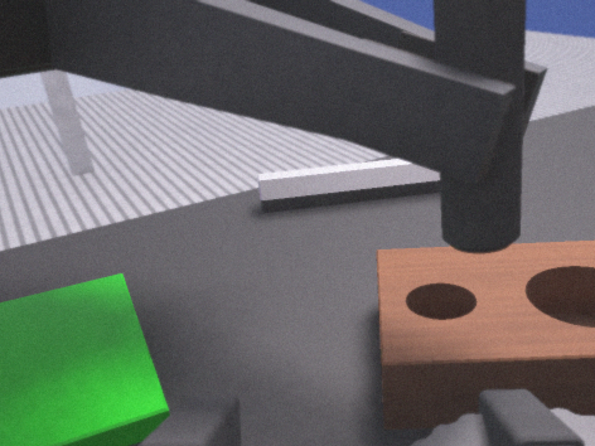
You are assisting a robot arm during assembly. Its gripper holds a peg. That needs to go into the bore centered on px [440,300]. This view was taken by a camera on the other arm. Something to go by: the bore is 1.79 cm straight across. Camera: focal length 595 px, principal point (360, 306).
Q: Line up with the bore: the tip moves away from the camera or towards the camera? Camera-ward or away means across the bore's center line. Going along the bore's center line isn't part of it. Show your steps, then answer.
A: Tip at (480, 242), bore at (440, 300)
Gap along the axis ≈ 24.7 mm
Pushed straight in, it lands at (474, 341)
Its miss has a component of 39.2 px towards the camera
Scale that way ≈ 2.27 px/mm
Offset = 39.2 / 2.27 = 17.3 mm
Answer: away

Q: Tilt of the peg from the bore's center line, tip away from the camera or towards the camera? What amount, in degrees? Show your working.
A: Tip at (480, 242)
30 mm back along its center line: (479, 88)
If it were straight, that would be at (490, 89)
The difference has a component of 2.8 px away from the camera
At about 1.22 px/mm, that's 2.8 / 1.22 = 2.3 mm
Its top leans asin(2.3 / 30) = 4° that way, so its tip points towards the camera
Answer: 4° towards

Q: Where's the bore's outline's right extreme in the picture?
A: (476, 301)

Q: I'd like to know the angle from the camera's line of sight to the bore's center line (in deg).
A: 59

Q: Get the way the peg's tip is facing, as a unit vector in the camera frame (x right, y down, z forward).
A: [0.10, 0.89, 0.45]
